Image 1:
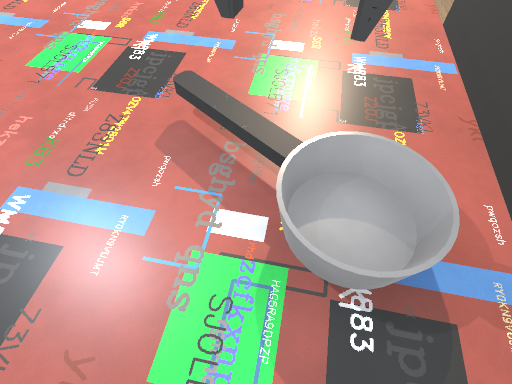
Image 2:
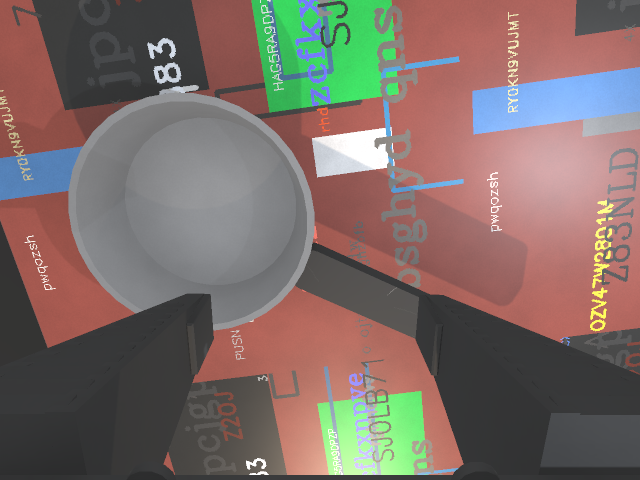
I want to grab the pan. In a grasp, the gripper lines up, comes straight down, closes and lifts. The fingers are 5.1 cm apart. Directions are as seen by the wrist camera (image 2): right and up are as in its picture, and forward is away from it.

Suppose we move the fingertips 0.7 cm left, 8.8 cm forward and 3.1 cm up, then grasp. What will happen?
The fingers miss it, and close on air.

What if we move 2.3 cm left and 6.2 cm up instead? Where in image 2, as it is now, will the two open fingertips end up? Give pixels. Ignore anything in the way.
(118, 68) and (323, 71)

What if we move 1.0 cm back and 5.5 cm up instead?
(200, 78) and (427, 80)

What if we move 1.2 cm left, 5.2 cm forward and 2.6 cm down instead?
(218, 359) and (353, 359)
